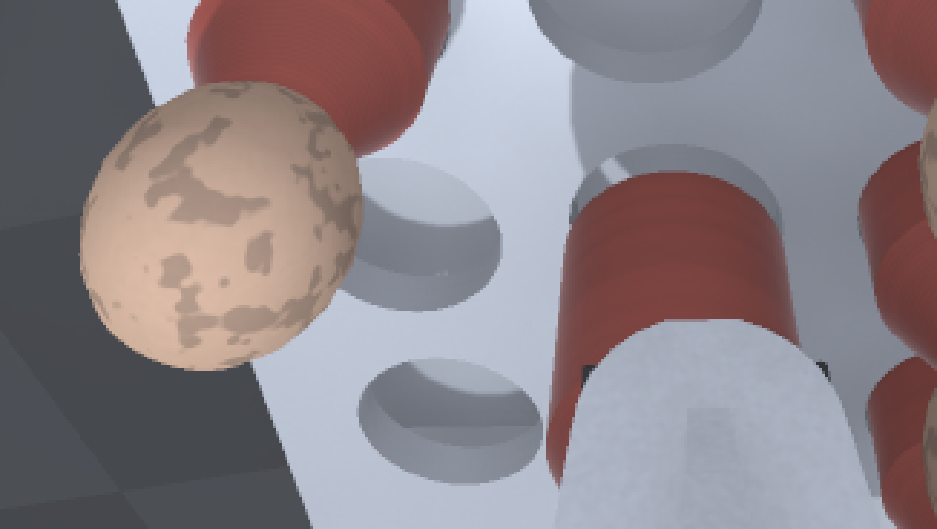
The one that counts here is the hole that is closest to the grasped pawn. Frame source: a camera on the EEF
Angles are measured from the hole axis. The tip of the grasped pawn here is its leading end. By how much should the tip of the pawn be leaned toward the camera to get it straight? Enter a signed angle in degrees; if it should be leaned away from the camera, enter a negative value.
3.8°

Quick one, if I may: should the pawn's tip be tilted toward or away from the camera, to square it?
Toward

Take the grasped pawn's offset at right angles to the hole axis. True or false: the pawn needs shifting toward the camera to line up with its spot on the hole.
False

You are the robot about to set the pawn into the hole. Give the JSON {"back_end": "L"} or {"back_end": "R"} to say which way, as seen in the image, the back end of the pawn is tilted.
{"back_end": "R"}

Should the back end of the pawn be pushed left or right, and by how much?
Left, 2.1°

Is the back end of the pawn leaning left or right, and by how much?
Right, 2.1°
